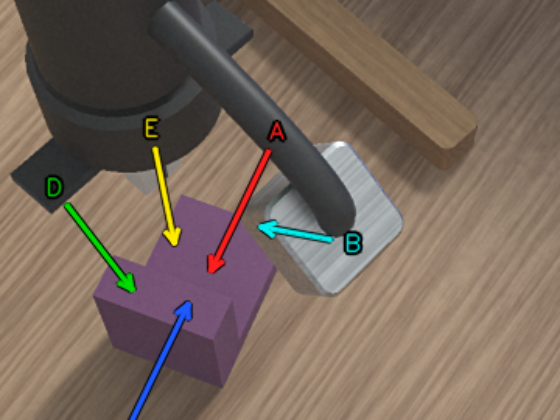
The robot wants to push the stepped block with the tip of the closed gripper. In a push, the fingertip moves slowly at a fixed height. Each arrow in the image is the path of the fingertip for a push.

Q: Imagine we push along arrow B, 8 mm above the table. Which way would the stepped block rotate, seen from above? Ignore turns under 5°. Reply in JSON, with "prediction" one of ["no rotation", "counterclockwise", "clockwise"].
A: {"prediction": "counterclockwise"}
